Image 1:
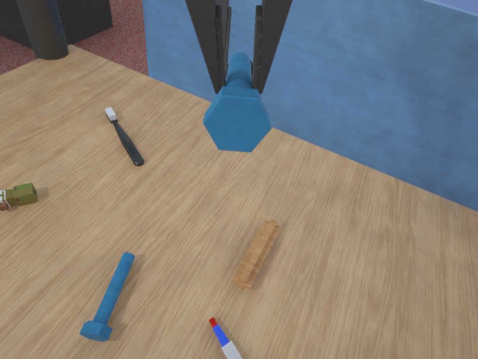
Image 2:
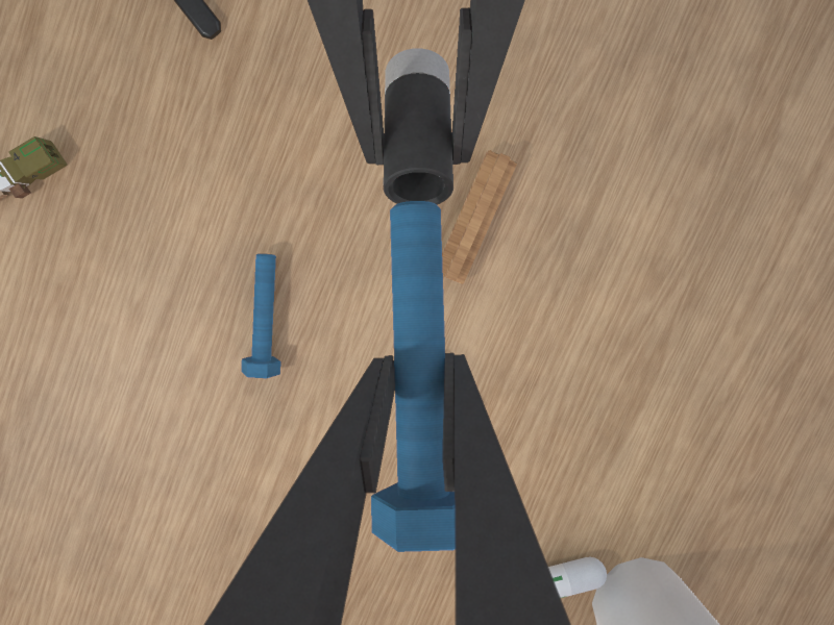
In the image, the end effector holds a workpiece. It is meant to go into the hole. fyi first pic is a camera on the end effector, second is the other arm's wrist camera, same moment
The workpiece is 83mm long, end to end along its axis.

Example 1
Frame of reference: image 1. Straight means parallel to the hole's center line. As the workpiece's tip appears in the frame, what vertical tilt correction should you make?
Tip tilted down
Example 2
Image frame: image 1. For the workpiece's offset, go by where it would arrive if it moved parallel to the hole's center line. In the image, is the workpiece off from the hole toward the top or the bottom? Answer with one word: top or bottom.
top
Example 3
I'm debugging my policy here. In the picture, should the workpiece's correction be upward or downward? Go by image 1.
Downward
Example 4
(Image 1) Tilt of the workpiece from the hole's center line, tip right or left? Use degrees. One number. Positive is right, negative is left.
0
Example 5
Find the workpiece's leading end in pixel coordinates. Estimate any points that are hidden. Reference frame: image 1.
(239, 63)
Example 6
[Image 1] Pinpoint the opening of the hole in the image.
(240, 72)
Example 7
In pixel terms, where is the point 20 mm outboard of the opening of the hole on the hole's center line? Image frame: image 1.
(240, 71)
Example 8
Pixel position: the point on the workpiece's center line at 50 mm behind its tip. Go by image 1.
(238, 94)
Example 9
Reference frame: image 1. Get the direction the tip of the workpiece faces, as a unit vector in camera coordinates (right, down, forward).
[0.01, -0.60, 0.80]
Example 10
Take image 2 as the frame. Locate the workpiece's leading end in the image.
(415, 206)
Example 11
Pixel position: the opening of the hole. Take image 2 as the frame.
(418, 190)
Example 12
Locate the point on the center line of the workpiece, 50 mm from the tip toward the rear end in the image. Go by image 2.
(421, 401)
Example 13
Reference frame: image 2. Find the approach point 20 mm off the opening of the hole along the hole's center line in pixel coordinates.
(419, 256)
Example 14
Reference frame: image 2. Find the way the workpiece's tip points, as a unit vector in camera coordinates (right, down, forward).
[-0.03, -1.00, 0.04]
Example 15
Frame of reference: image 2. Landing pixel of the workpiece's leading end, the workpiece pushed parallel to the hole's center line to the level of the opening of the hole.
(414, 179)
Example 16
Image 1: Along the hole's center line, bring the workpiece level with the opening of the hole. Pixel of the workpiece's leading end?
(239, 63)
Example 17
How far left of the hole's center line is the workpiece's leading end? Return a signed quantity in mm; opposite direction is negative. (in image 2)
1
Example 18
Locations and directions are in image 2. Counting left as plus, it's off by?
1 mm
